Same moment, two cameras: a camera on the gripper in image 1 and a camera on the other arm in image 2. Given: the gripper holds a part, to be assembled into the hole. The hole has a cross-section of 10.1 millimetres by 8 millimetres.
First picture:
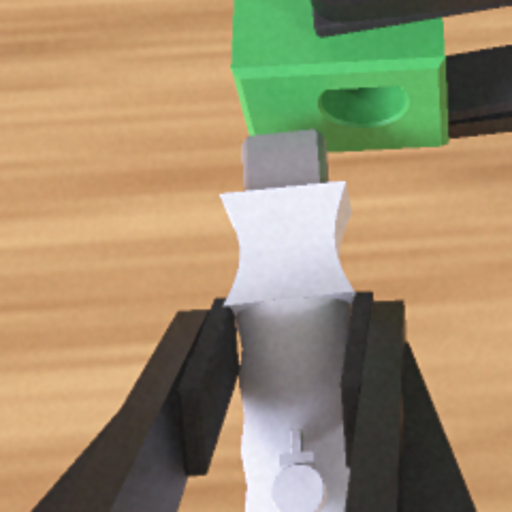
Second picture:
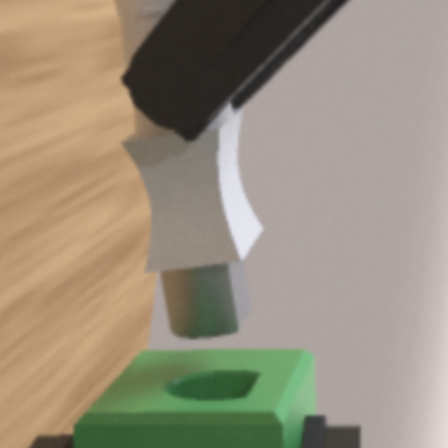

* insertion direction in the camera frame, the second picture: [0.02, 0.99, 0.13]
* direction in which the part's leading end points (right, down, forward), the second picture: [0.14, 0.97, 0.17]
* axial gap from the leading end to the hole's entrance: 0.0037 m
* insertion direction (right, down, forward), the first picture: [-0.06, -0.84, 0.54]
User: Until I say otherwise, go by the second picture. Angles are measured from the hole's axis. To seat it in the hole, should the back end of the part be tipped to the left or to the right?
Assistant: right
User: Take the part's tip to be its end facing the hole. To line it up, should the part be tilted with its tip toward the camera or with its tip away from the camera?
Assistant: Tilt it 2° with its tip toward the camera.
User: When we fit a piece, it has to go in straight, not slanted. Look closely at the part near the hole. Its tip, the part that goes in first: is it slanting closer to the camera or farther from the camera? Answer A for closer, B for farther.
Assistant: B
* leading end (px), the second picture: (218,324)
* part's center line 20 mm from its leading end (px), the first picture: (293,303)
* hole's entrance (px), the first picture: (363,103)
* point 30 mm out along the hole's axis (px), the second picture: (209,73)
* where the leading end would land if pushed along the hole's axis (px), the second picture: (219,359)
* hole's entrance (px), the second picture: (220,384)
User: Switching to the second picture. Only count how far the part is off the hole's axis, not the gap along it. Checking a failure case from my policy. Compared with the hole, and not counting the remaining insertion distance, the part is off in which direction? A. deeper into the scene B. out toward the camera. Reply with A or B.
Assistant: A
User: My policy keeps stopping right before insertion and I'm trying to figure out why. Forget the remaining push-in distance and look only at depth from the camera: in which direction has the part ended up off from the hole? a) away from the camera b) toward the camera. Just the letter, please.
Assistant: a
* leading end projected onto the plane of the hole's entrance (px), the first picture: (284,116)
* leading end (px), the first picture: (284,142)
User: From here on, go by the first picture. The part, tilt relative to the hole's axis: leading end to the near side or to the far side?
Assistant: near side
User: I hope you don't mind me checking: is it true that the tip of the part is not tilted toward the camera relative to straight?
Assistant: No
